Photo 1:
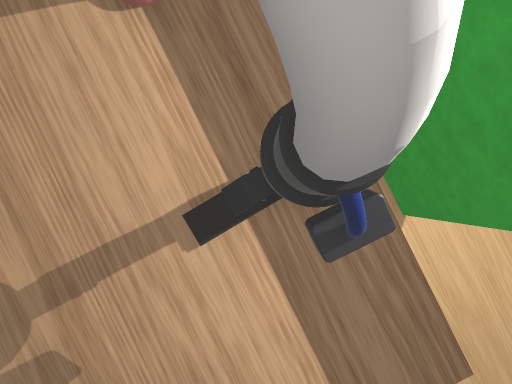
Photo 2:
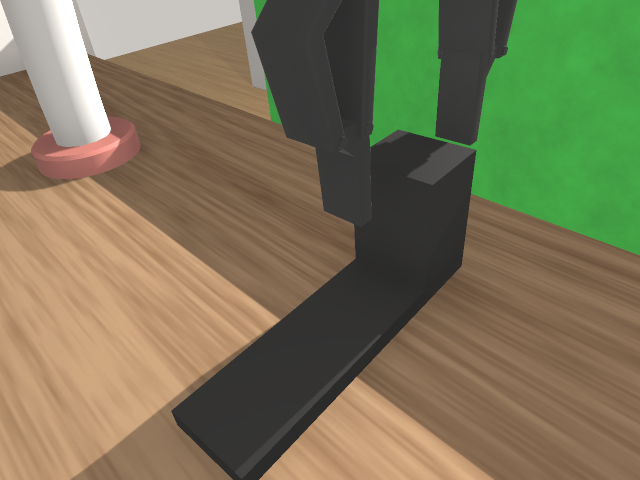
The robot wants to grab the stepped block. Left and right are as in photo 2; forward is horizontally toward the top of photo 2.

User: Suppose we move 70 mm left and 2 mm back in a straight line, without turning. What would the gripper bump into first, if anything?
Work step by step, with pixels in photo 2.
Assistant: Path of the gripper's tip: [407, 172] to [271, 183]
Height above the table: 64 mm to 64 mm
After 34 mm, a finger hits the stepped block at [407, 132].
Answer: The stepped block
